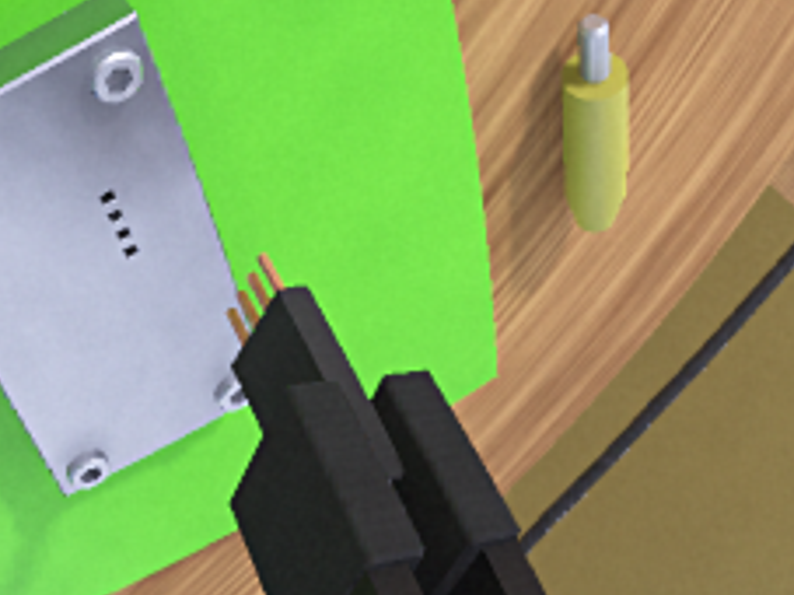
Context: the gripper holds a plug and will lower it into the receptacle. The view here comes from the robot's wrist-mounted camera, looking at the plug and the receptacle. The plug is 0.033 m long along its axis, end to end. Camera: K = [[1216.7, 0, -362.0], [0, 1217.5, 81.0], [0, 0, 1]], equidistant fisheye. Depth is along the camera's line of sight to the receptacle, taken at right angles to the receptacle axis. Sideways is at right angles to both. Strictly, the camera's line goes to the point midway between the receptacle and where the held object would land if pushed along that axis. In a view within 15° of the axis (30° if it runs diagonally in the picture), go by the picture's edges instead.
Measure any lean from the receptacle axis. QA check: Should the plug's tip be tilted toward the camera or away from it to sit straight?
The tip should be tilted 12° away from the camera.
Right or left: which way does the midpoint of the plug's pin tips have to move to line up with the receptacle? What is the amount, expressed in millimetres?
left, 9 mm
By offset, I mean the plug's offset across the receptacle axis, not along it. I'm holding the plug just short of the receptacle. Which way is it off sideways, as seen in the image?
Right.
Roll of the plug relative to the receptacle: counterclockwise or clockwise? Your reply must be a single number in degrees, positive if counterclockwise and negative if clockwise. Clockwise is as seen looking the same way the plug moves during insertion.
-32
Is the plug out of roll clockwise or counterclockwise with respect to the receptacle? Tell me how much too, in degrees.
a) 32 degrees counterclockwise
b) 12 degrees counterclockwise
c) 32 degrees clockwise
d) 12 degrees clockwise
c
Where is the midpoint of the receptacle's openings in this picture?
(120, 225)
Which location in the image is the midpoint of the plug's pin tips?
(245, 283)
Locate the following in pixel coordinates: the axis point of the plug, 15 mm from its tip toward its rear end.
(296, 382)
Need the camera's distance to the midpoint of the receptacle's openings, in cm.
16.0 cm
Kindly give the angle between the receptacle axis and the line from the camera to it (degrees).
45 degrees
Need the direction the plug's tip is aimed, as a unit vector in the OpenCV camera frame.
[-0.12, -0.67, 0.74]
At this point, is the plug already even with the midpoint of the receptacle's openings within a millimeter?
no
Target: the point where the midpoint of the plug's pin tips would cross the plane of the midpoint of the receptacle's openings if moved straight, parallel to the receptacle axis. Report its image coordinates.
(198, 214)
